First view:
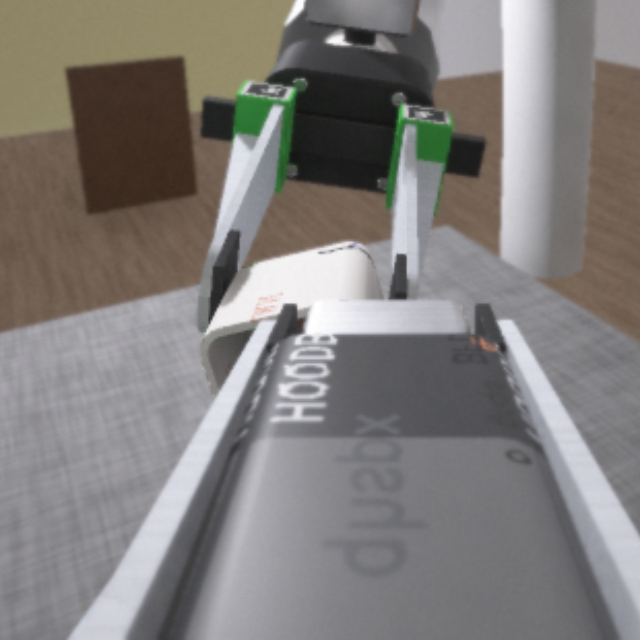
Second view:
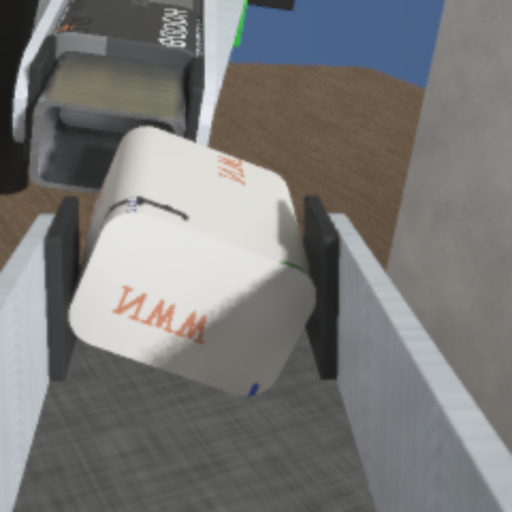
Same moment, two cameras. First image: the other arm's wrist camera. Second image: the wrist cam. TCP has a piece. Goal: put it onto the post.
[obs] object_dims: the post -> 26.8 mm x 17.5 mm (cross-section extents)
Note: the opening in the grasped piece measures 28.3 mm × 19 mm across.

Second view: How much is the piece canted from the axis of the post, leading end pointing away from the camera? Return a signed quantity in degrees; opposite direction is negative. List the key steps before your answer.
Leading end at (190, 202)
30 mm back along its center line: (191, 304)
If it were straight, that would be at (187, 319)
The difference has a component of 14.2 px towards the camera
At about 5.81 px/mm, that's 14.2 / 5.81 = 2.4 mm
Its tail end leans asin(2.4 / 30) = 5° that way, so its leading end points away from the camera
Answer: 5
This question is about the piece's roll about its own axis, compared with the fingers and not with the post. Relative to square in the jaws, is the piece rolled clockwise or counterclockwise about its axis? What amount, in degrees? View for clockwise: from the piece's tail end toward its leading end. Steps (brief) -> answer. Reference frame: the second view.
Across its leading end, its midline runs from (108, 172) to (271, 232)
Square in the fingers, that would run from (102, 203) to (279, 202)
So it's rolled about 23° clockwise
Answer: 23° clockwise
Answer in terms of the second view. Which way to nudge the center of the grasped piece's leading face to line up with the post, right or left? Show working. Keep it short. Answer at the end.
Leading end at (190, 202), post at (105, 152)
Gap along the axis ≈ 3.7 mm
Pushed straight on, it lands at (191, 191)
Its miss has a component of 90.1 px right
Scale that way ≈ 5.53 px/mm
Offset = 90.1 / 5.53 = 16.3 mm
Answer: left
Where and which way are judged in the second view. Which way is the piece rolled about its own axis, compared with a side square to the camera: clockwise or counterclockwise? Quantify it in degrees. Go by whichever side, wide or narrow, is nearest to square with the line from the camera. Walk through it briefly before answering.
Across its leading end, its midline runs from (108, 172) to (271, 232)
Square to the camera, that would run from (102, 203) to (279, 202)
So it's rolled about 23° clockwise
Answer: 23° clockwise
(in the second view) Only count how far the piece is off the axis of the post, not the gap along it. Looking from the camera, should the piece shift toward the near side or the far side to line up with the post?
Near side
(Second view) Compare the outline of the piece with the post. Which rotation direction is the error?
Clockwise
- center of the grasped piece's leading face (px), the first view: (294, 370)
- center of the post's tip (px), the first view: (386, 349)
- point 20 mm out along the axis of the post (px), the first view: (386, 309)
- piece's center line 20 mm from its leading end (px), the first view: (305, 321)
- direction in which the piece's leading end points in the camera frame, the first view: [0.00, 0.23, -0.97]
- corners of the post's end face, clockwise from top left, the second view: (34, 98), (186, 119), (172, 204), (27, 184)
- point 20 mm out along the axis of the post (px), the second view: (89, 215)
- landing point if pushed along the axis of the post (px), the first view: (291, 379)
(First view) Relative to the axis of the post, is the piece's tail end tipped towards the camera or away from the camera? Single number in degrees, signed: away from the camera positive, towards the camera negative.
-5
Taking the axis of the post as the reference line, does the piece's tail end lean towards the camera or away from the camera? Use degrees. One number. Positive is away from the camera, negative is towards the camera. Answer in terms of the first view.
-5
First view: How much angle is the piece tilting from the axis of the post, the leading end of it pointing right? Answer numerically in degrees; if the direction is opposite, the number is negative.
1
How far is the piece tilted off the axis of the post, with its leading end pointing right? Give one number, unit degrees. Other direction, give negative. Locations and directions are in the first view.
1
